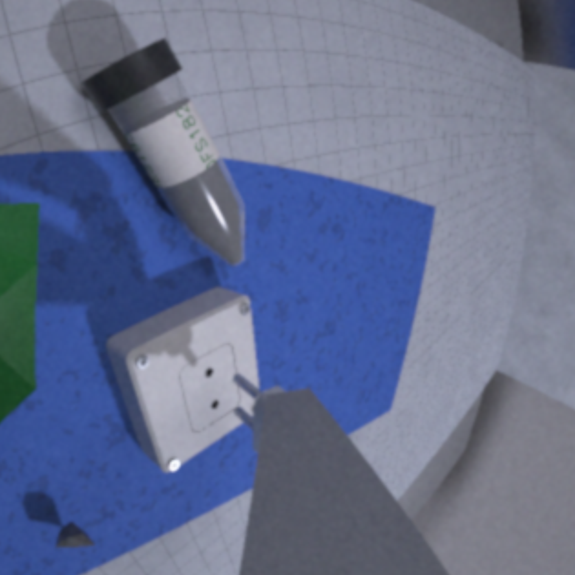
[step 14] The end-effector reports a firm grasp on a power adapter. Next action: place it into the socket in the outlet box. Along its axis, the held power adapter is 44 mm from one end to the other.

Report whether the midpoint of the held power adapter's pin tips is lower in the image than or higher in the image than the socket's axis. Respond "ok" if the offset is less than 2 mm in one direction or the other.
higher
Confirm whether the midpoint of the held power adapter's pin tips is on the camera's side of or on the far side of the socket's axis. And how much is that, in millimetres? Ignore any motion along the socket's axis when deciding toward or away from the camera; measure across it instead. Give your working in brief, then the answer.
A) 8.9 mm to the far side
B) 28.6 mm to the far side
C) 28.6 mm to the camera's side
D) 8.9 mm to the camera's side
Tip at [236, 394], socket at [212, 389]
Gap along the axis ≈ 21.7 mm
Pushed straight in, it lands at [204, 375]
Its miss has a component of 13.2 px towards the camera
Scale that way ≈ 1.49 px/mm
Offset = 13.2 / 1.49 = 8.9 mm
Final answer: D
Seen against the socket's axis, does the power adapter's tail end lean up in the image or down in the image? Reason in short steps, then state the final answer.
Tip at [236, 394]
10 mm back along its center line: [251, 407]
If it were straight, that would be at [252, 403]
The difference has a component of 3.3 px down in the image
At about 2.46 px/mm, that's 3.3 / 2.46 = 1.3 mm
Its tail end leans asin(1.3 / 10) = 7° that way, so its tip points up in the image
Final answer: down
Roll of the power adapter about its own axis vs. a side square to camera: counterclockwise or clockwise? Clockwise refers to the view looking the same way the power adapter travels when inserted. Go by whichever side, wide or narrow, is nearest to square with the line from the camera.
clockwise
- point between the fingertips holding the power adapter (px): [294, 441]
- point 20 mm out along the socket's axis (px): [240, 406]
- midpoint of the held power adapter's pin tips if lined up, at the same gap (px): [242, 408]
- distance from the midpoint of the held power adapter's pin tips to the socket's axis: 9.6 mm
